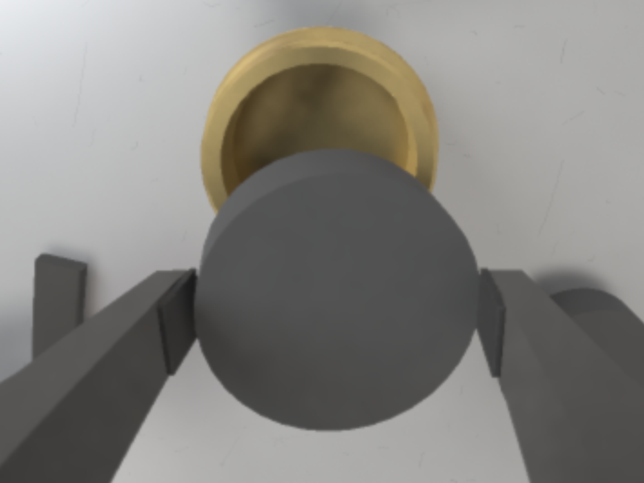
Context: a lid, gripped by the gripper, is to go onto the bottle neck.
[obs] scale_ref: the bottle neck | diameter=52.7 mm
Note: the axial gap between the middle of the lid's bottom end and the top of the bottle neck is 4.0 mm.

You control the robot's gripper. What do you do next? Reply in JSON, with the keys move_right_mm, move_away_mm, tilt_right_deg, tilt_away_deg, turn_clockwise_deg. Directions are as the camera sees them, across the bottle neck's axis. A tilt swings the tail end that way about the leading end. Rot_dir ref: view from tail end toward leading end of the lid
{"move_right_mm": -4.2, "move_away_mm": -24.4, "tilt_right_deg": -7, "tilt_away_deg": -3, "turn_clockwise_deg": 0}
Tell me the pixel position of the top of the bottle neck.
(318, 162)
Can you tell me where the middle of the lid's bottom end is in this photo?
(329, 274)
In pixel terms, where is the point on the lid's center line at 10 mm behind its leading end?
(335, 294)
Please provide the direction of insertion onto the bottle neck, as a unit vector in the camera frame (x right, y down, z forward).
[-0.07, -0.39, 0.92]
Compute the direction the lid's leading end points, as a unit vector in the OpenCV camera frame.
[-0.19, -0.44, 0.88]
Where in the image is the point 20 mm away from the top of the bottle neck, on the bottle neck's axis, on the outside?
(315, 182)
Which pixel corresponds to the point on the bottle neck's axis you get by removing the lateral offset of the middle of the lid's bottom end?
(317, 165)
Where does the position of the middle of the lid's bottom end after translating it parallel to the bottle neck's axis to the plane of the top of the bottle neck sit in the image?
(330, 268)
